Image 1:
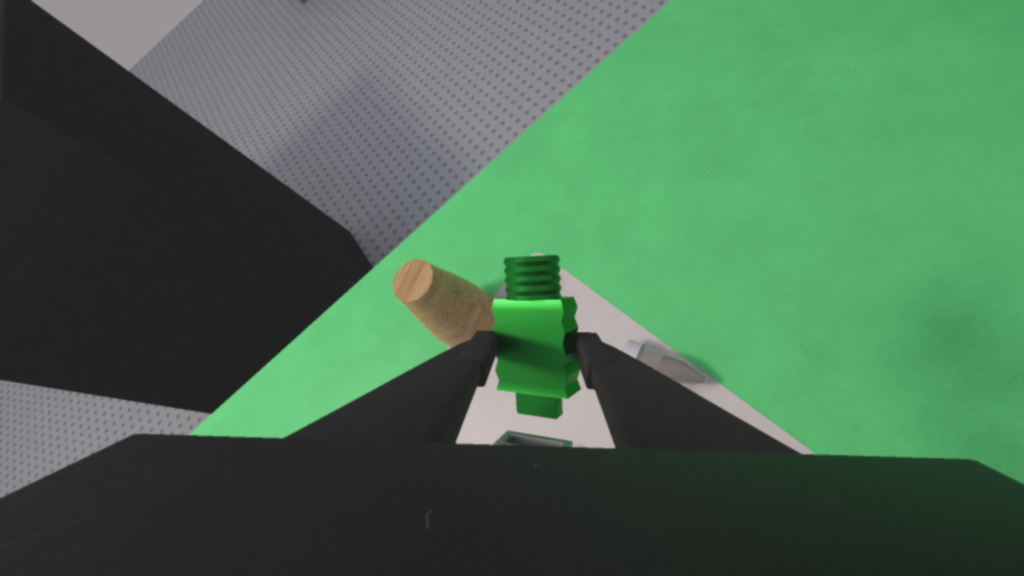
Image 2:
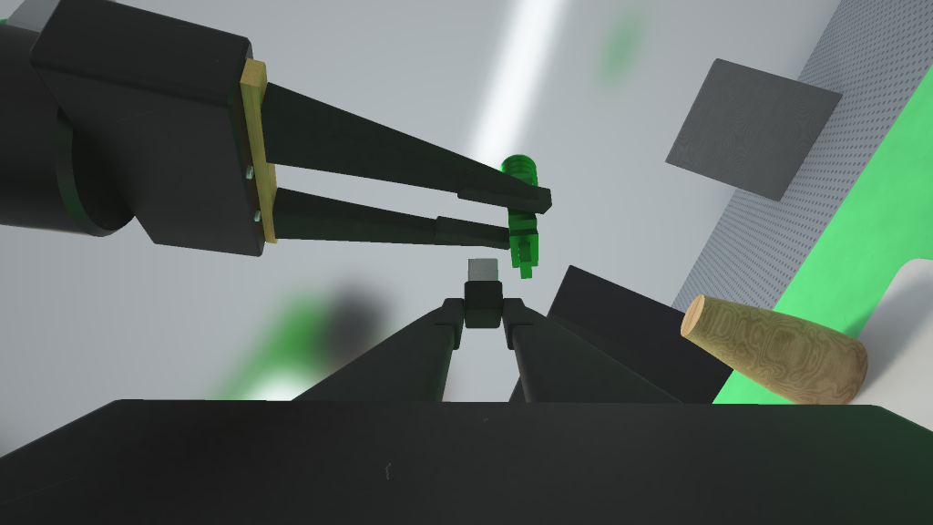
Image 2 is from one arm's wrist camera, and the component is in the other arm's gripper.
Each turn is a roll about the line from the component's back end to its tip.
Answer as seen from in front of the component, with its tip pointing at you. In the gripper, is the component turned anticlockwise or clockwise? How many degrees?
Anticlockwise, 28°

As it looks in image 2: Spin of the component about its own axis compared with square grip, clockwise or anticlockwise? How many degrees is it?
Anticlockwise, 28°

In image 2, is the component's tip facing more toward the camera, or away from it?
Toward

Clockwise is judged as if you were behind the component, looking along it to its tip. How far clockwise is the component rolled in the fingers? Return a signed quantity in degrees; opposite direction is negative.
28
